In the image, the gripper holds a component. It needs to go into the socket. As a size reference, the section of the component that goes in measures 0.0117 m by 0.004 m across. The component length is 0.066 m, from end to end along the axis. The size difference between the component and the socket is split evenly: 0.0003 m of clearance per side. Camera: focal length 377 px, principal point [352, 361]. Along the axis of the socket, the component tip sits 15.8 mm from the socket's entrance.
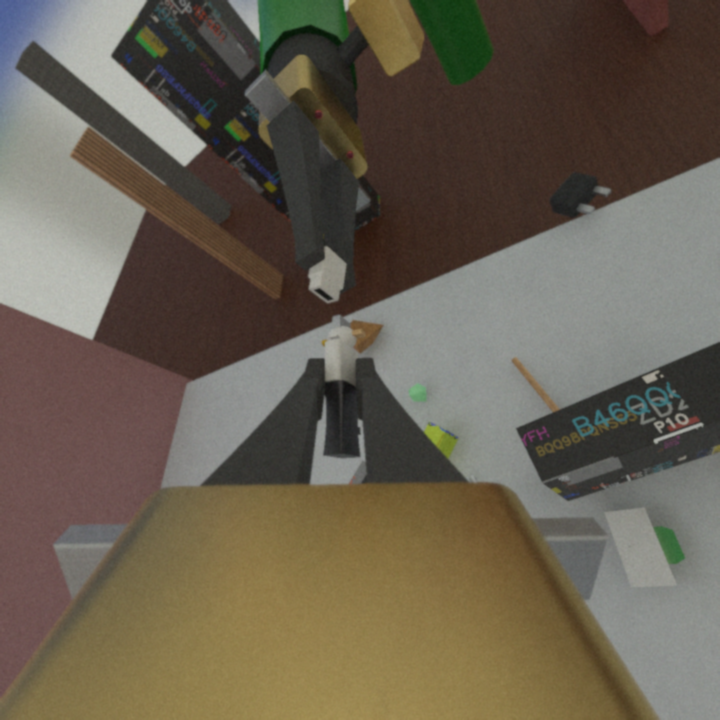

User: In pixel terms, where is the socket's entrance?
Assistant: [323, 294]
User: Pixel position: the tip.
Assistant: [341, 320]
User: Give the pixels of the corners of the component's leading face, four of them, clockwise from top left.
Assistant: [333, 316], [340, 314], [350, 323], [343, 324]
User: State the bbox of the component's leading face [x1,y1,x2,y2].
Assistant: [333, 314, 350, 324]
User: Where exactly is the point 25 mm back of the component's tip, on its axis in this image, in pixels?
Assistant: [342, 367]
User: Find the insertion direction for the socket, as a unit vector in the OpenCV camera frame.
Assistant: [0.11, -0.93, 0.36]
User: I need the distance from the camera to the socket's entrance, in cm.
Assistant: 20.2 cm
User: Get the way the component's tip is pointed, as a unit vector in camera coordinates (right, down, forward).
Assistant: [-0.01, -0.94, 0.33]
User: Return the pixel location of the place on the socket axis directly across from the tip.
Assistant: [319, 321]
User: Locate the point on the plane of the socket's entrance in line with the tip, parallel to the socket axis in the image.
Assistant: [345, 292]
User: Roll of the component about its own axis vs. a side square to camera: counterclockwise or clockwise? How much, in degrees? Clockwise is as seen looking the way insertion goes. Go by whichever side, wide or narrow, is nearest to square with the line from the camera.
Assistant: 28 degrees counterclockwise
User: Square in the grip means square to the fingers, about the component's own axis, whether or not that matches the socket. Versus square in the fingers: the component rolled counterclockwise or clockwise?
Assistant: Counterclockwise
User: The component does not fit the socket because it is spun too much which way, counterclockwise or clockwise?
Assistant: clockwise
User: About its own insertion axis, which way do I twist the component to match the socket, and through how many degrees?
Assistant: Counterclockwise, through 10 degrees.
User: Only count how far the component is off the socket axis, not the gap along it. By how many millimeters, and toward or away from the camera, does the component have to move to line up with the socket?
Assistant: 5 mm away from the camera.
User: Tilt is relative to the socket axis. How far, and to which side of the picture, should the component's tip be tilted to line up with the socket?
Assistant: 7° to the right
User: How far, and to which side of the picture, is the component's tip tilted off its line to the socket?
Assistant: 7° to the left
